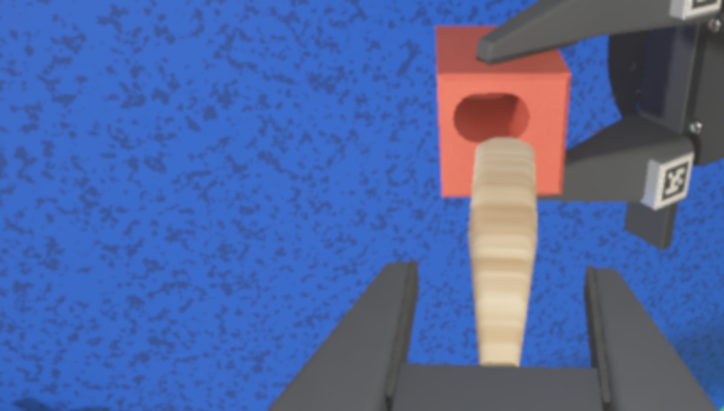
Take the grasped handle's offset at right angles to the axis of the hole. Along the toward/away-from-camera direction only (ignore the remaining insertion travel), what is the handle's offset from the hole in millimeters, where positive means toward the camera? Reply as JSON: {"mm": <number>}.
{"mm": 3.9}
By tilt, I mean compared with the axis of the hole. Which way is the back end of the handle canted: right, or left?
It's canted left.
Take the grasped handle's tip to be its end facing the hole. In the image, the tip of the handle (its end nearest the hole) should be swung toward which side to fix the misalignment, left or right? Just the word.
left
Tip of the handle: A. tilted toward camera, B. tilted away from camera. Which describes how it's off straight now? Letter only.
A
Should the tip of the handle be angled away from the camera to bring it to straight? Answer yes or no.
yes
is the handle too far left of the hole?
no
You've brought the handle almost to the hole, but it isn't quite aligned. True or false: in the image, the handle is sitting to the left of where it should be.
False
